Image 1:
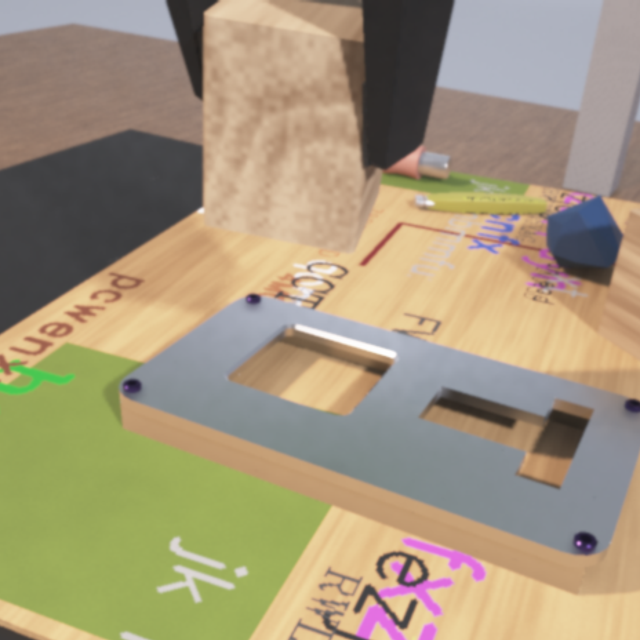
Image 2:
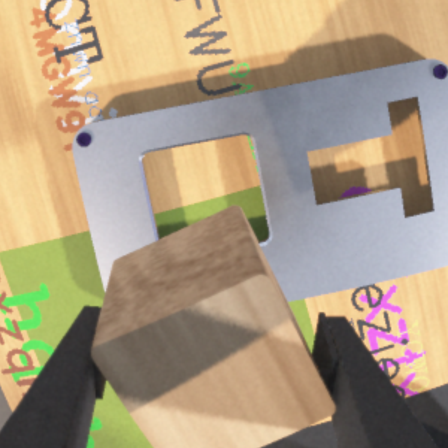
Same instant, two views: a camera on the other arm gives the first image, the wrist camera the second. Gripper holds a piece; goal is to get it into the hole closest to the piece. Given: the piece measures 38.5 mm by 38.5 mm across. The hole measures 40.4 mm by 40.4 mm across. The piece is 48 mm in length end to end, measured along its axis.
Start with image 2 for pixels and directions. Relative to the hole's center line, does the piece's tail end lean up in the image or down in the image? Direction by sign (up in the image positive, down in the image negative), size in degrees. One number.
-3
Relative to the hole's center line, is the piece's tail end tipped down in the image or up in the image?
down
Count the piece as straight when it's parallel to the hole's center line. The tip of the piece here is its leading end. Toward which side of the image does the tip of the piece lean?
Left
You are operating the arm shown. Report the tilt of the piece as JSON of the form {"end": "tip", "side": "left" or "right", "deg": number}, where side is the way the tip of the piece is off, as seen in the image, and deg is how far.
{"end": "tip", "side": "left", "deg": 6}
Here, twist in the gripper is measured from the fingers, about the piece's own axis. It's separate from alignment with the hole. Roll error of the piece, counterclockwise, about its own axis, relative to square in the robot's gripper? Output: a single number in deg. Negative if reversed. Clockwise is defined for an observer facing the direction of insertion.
29
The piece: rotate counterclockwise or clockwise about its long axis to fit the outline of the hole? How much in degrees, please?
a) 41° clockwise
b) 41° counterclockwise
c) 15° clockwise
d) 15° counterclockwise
c
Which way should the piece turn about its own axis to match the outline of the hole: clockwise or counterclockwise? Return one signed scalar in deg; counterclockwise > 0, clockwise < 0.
-15
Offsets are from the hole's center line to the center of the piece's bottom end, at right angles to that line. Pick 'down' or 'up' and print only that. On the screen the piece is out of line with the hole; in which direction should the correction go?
up
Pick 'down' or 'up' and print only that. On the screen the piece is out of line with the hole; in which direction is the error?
down
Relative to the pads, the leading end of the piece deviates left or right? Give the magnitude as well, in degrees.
3° left
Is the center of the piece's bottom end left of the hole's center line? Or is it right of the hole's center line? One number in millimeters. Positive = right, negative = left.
2
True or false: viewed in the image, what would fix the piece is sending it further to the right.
False
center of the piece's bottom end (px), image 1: [295, 206]
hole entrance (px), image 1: [313, 365]
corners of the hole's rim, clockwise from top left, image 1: [223, 376], [288, 323], [398, 355], [344, 415]
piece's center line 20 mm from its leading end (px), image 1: [301, 131]
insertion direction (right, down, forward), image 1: [-0.05, 0.83, 0.56]
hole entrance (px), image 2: [205, 199]
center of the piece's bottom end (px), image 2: [204, 291]
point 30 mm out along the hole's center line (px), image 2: [201, 219]
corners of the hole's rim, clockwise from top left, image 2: [139, 154], [251, 133], [271, 241], [162, 260]
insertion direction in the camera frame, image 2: [0.00, -0.04, 1.00]
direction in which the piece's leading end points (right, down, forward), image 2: [-0.10, -0.10, 0.99]
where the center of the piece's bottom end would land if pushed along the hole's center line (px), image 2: [211, 237]
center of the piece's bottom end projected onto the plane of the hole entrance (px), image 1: [289, 386]
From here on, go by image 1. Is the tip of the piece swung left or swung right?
It's swung left.
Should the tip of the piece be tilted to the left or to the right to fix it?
The tip should be tilted to the right.
